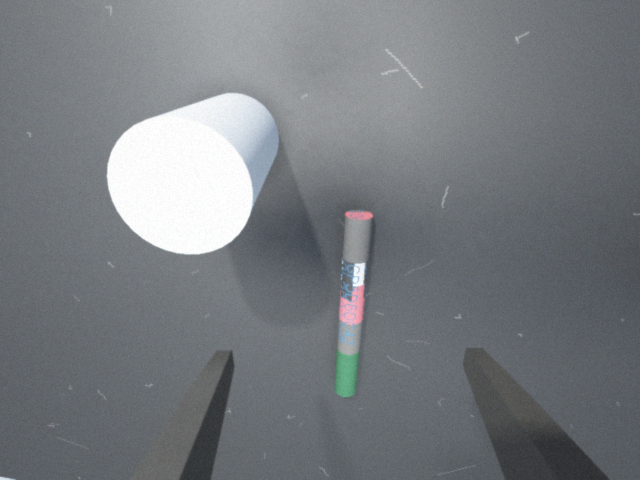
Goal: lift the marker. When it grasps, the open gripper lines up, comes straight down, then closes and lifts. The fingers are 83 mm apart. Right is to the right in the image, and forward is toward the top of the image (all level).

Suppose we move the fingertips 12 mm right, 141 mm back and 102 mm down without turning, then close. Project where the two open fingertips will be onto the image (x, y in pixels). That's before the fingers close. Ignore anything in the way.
(293, 403) and (401, 402)

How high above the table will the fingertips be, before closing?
8 mm

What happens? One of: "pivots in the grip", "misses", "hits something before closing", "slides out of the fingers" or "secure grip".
misses

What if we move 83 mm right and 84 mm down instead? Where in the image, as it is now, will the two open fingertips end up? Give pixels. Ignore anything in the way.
(410, 251) and (558, 249)

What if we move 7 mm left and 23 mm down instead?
(227, 318) and (427, 316)

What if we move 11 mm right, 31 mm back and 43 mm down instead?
(279, 344) and (445, 342)

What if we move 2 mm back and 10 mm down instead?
(239, 342) and (454, 340)

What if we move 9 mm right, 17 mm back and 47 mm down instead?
(275, 315) and (443, 313)

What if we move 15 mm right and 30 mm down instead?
(281, 307) and (473, 305)

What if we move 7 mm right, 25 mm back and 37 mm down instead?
(270, 343) and (443, 341)

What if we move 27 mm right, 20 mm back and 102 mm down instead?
(313, 266) and (445, 265)
